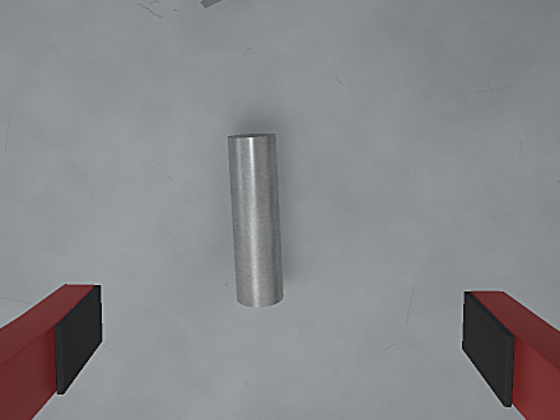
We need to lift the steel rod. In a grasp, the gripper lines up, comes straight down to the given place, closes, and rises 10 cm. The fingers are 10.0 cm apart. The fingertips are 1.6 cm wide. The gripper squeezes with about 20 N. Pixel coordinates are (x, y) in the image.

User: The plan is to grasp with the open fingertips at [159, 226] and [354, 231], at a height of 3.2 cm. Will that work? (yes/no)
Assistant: no
